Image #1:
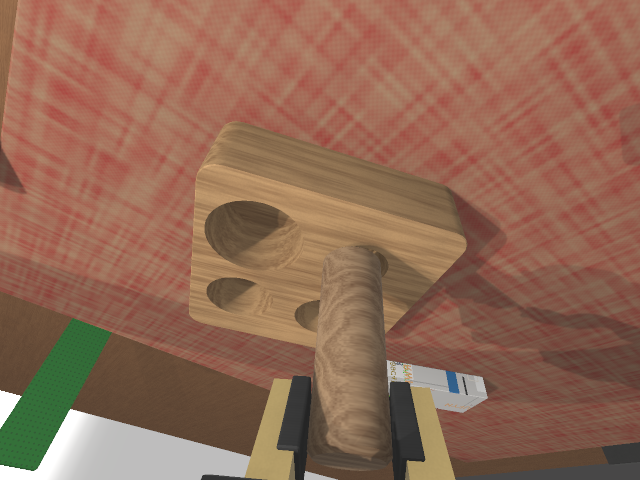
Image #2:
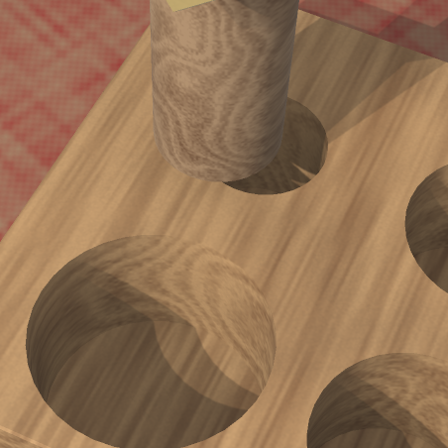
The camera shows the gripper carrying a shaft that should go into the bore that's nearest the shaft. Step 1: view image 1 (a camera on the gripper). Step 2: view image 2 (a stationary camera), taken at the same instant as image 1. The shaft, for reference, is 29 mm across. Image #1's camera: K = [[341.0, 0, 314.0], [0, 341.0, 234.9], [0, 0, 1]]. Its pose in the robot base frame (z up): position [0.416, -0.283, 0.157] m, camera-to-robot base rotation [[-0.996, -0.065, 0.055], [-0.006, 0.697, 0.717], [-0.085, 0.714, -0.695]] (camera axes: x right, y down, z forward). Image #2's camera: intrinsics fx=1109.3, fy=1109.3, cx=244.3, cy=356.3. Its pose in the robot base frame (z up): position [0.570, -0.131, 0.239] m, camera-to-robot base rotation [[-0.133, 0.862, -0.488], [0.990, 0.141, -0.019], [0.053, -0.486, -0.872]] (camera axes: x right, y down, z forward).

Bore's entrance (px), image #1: x=359, y=266
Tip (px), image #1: x=351, y=262
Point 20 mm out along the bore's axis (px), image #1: x=359, y=297
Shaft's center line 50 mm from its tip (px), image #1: x=350, y=356
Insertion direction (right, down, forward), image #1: [0.09, -0.71, 0.69]
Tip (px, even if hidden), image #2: x=217, y=136
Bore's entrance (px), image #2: x=262, y=142
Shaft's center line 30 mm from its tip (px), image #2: x=222, y=38
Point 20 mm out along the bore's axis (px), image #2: x=268, y=81
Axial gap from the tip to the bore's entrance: 6 mm
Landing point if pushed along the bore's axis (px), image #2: x=216, y=153
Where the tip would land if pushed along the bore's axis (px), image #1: x=351, y=254
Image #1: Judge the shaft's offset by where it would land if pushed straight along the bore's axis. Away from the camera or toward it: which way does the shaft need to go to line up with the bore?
away
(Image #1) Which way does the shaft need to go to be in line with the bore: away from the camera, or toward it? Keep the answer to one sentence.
It needs to go away from the camera.
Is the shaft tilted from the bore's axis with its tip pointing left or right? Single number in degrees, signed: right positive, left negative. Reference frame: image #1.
0
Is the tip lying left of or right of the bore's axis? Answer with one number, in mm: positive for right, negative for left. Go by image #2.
-10
